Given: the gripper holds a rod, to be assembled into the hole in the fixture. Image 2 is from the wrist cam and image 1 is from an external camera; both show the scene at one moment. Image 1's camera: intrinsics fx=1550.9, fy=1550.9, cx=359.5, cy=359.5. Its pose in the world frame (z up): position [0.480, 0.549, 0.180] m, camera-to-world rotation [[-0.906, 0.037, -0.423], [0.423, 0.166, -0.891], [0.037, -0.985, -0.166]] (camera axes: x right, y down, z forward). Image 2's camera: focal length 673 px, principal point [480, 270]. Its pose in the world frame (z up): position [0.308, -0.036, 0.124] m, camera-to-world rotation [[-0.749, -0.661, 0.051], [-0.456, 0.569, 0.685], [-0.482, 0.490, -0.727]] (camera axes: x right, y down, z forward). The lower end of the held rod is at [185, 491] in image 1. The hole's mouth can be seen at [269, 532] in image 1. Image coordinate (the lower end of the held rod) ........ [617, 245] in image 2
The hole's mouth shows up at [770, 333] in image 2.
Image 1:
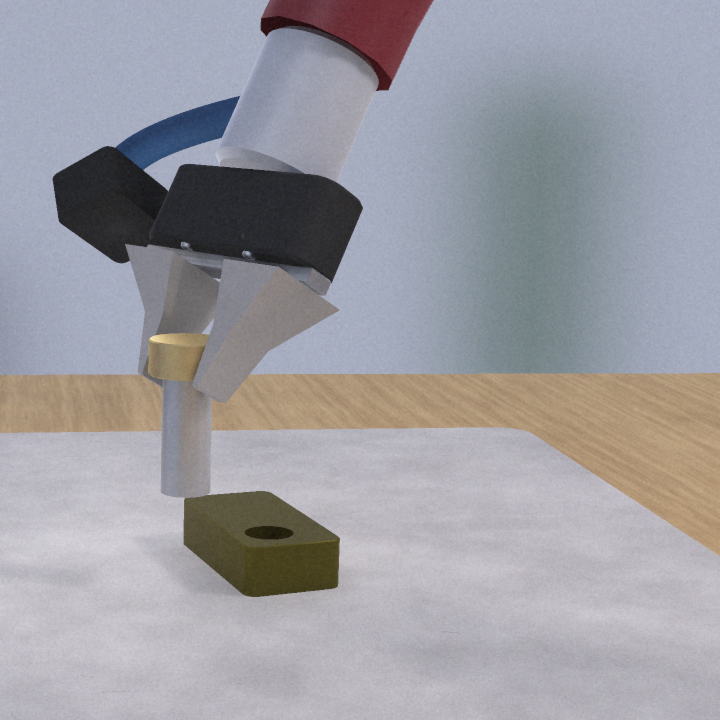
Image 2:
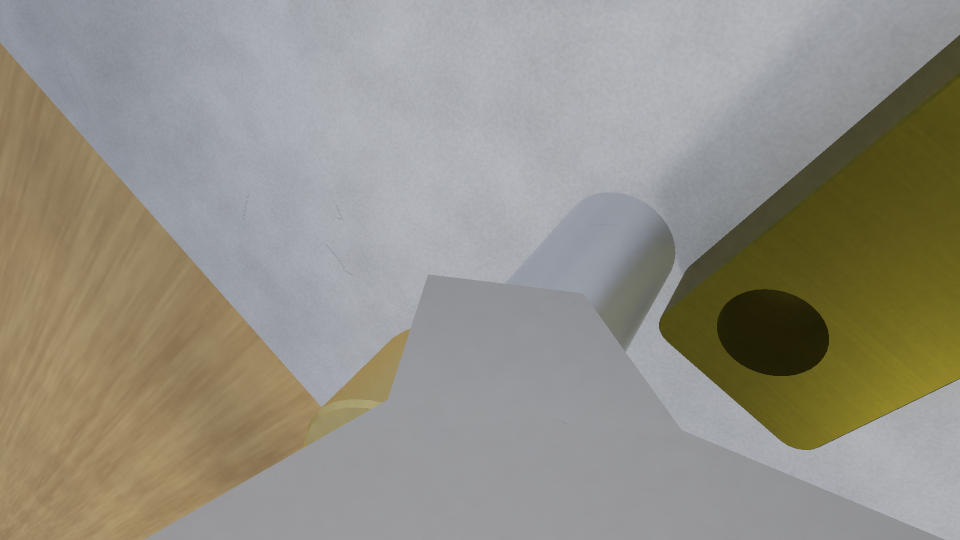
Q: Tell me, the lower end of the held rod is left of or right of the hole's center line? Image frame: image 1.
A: left

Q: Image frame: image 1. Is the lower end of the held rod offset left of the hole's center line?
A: yes

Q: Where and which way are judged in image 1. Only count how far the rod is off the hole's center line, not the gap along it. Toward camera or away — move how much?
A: 7 mm away from the camera.
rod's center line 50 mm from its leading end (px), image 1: [188, 356]
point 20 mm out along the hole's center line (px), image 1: [270, 480]
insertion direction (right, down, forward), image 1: [-0.04, 0.99, 0.17]
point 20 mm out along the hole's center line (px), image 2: [749, 406]
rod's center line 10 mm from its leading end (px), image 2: [593, 277]
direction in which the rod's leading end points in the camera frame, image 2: [0.48, -0.49, 0.73]
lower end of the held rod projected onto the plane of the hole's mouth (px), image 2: [649, 200]
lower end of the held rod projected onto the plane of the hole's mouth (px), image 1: [184, 536]

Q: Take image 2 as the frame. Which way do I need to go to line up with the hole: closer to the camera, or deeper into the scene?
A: Deeper into the scene.

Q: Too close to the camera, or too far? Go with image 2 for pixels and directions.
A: Too close.
